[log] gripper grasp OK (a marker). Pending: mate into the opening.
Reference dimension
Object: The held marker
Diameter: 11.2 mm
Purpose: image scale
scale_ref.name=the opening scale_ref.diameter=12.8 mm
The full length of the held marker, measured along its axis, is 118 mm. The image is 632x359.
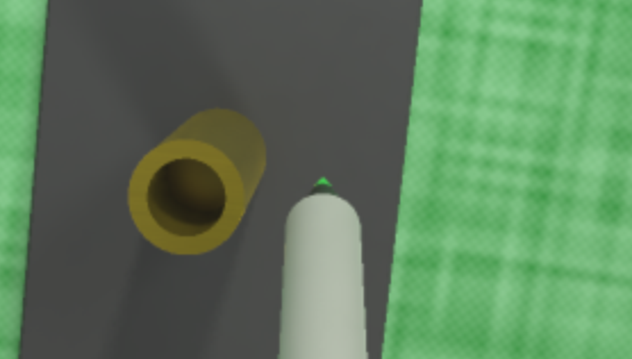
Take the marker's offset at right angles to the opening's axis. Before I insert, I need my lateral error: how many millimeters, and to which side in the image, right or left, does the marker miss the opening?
22.0 mm, right
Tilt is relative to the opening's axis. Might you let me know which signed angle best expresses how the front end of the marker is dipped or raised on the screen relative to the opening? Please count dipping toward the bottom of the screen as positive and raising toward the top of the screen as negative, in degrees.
-15°
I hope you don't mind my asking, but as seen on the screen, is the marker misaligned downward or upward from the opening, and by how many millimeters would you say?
Upward, 2.7 mm
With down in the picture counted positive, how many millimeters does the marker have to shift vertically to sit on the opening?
2.7 mm
